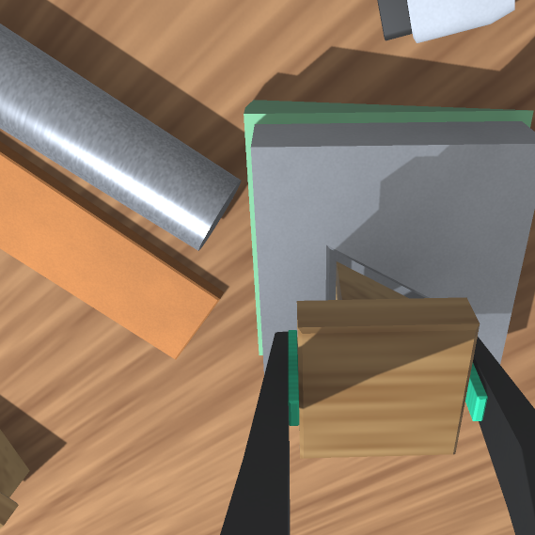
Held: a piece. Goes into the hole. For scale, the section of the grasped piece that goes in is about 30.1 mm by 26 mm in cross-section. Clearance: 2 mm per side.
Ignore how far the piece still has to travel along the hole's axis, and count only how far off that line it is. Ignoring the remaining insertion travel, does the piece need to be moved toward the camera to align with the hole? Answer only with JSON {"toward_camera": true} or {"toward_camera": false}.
{"toward_camera": false}

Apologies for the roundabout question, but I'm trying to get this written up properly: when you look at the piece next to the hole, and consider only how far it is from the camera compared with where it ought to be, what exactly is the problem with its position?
It's too close to the camera

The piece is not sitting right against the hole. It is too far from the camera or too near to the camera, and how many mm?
Too near to the camera, by 1 mm.
